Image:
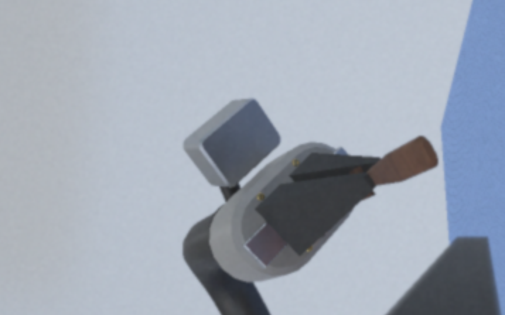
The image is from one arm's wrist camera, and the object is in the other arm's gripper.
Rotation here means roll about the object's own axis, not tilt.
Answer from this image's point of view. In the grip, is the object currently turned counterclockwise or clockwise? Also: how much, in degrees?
clockwise, 16°
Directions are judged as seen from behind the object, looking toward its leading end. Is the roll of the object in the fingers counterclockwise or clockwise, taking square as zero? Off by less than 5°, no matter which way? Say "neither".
counterclockwise
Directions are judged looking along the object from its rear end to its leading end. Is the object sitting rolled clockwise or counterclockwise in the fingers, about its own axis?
counterclockwise
